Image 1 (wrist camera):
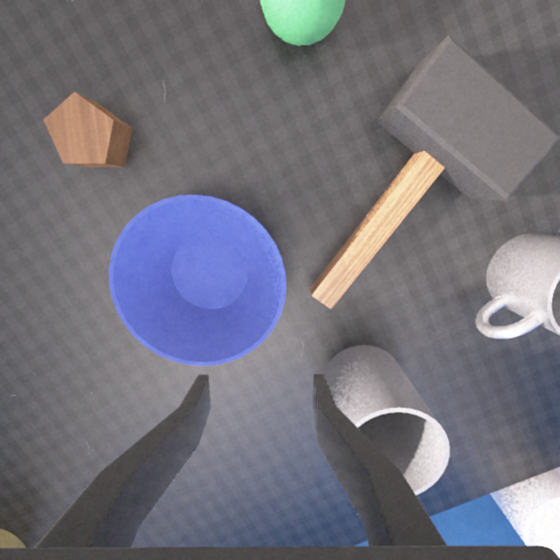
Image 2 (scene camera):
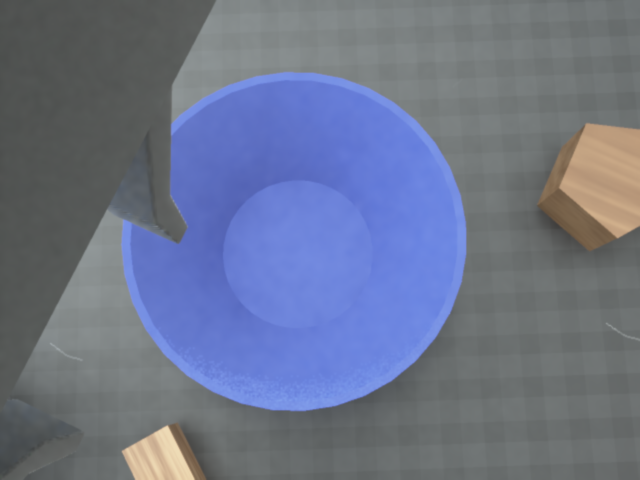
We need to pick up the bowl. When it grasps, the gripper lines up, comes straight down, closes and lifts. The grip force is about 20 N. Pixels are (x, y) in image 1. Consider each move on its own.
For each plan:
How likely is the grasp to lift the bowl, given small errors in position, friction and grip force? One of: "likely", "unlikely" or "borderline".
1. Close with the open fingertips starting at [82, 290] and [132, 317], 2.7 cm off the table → unlikely
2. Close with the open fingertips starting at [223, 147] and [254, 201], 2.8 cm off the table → unlikely
